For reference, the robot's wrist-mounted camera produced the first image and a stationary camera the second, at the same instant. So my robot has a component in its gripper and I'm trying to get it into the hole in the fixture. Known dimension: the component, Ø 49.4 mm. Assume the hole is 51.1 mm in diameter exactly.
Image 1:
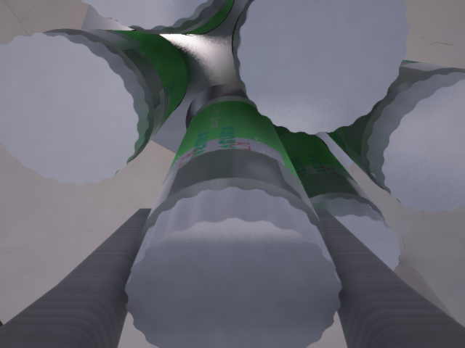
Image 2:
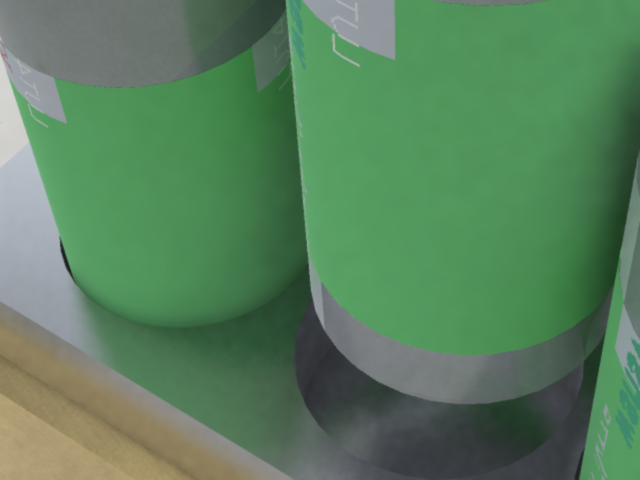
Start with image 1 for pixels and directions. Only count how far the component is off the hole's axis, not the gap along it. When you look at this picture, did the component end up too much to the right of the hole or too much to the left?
right
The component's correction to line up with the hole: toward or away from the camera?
Toward
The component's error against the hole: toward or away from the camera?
Away
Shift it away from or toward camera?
Toward
